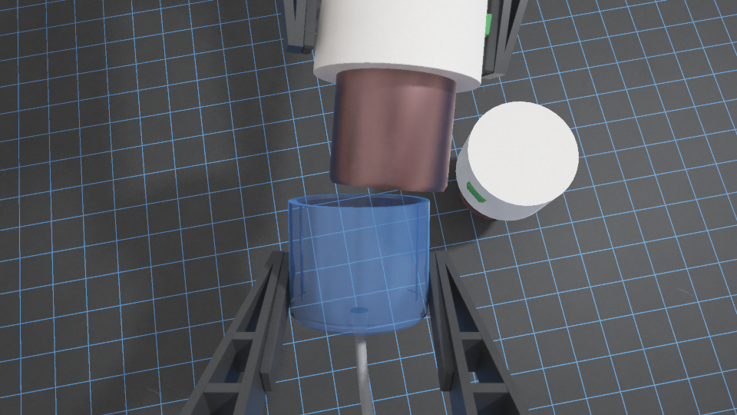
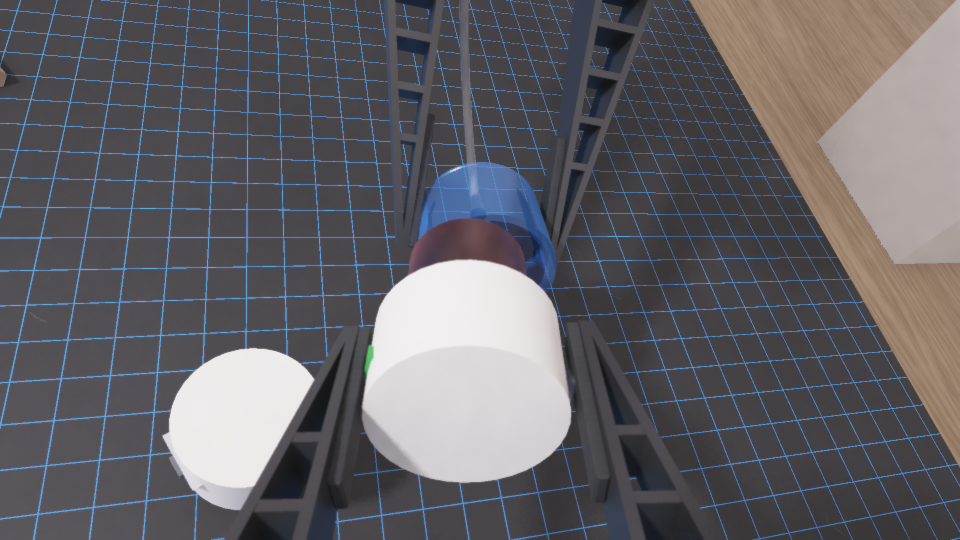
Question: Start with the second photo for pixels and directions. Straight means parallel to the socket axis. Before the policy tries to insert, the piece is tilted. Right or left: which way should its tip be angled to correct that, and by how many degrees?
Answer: Left, 5 degrees

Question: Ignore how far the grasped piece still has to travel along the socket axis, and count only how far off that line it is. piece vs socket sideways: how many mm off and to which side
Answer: 4.9 mm, left

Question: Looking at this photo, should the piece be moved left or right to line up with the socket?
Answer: It should be moved right.

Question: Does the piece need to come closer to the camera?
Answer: No.
